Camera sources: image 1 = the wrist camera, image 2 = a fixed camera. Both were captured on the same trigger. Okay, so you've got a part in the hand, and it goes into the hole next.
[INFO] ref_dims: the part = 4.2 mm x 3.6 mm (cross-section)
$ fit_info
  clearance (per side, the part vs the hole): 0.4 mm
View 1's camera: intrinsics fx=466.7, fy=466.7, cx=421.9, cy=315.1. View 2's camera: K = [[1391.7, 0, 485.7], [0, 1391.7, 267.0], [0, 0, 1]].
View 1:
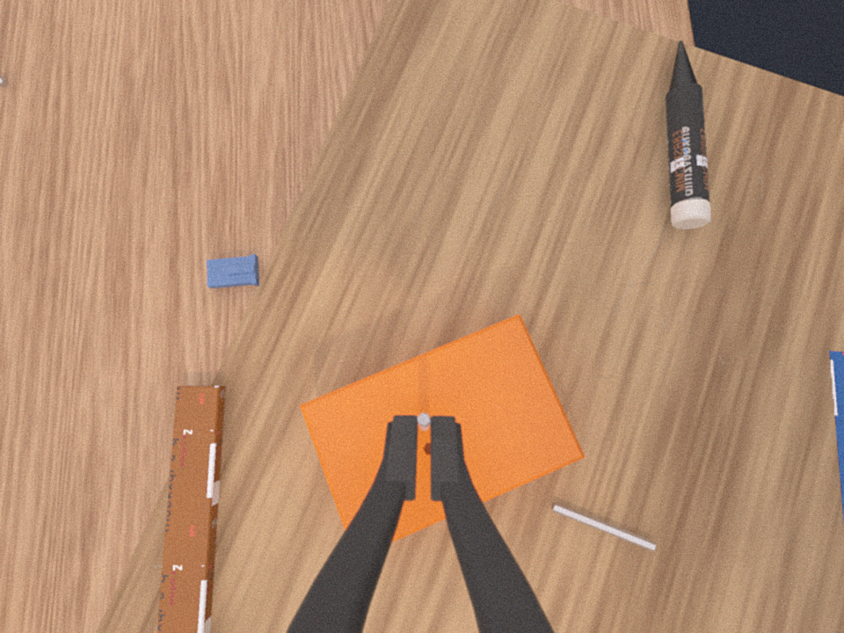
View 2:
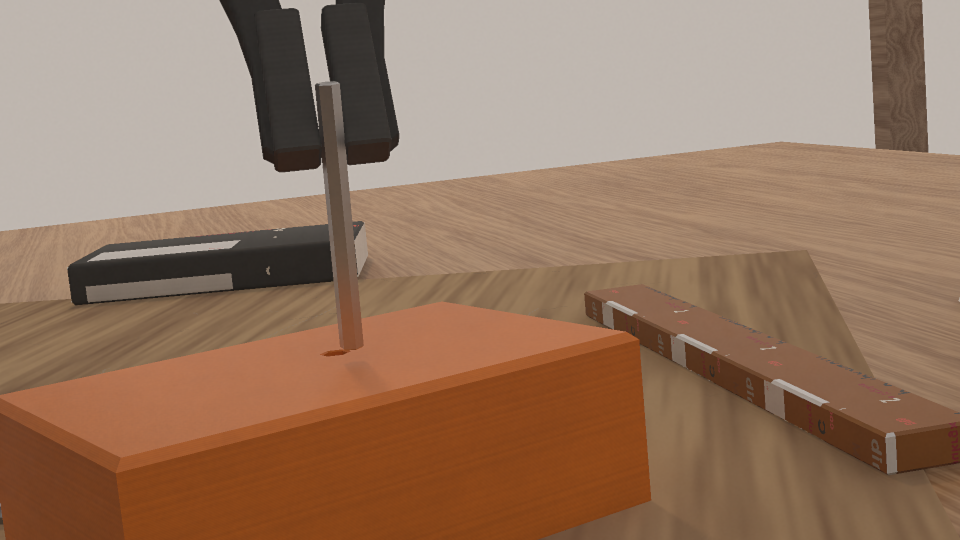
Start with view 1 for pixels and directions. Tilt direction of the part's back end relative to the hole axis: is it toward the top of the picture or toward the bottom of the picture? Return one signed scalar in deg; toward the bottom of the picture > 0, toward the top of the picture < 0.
-6
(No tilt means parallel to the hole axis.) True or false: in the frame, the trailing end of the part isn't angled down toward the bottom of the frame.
True
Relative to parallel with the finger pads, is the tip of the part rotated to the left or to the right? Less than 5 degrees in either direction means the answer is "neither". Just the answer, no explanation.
neither
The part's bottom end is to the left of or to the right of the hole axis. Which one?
left
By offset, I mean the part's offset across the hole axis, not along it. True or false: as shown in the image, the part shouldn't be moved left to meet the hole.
True
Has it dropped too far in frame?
No
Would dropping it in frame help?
Yes
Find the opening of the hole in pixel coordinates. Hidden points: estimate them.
(429, 448)
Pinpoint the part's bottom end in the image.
(424, 425)
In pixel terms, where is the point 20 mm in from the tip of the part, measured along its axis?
(424, 423)
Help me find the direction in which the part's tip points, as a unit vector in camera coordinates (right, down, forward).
[0.01, 0.27, 0.96]
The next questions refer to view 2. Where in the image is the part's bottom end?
(352, 347)
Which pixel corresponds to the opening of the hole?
(335, 352)
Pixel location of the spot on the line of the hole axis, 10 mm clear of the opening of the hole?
(329, 298)
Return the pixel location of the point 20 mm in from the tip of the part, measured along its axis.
(341, 235)
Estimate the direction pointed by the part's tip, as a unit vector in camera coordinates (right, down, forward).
[0.07, 0.97, 0.25]
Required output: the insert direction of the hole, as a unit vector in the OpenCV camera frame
[0.09, 0.98, 0.15]
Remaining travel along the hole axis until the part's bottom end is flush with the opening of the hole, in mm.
2.4 mm
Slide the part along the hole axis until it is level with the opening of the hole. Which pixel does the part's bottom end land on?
(353, 360)
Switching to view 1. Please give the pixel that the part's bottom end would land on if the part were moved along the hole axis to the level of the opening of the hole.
(424, 425)
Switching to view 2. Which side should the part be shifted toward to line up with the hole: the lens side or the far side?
the far side
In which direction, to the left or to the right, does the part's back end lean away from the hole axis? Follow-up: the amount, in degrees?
right, 1 degree
